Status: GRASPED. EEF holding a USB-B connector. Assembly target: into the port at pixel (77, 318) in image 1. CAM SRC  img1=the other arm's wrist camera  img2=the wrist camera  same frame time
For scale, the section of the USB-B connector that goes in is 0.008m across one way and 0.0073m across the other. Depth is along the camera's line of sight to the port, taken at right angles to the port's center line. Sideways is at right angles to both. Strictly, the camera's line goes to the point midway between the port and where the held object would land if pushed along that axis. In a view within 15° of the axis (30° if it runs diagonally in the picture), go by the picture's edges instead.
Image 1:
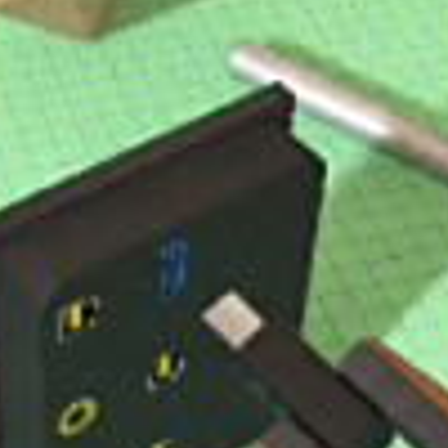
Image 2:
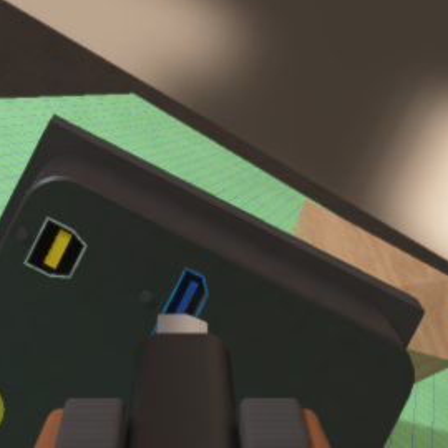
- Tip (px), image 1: (222, 310)
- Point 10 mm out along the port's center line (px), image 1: (107, 349)
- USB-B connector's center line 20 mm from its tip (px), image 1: (288, 373)
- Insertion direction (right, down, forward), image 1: [-0.61, -0.59, 0.53]
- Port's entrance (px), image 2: (57, 250)
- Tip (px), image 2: (182, 340)
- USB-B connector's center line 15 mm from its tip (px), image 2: (182, 396)
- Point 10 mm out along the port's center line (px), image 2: (47, 274)
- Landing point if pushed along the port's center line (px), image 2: (182, 291)
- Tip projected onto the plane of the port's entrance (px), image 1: (168, 259)

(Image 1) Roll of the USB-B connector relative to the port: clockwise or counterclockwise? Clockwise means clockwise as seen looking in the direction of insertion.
Counterclockwise

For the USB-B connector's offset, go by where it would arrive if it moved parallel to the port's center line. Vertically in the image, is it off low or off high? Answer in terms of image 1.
High

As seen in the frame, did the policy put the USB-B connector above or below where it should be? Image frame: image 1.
Above

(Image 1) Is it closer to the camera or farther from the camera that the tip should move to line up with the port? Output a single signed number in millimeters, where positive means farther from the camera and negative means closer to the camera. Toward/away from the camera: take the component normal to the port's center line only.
-8

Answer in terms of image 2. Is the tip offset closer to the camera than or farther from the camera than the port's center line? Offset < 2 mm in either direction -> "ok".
Farther

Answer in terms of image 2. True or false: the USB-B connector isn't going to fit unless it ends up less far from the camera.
True
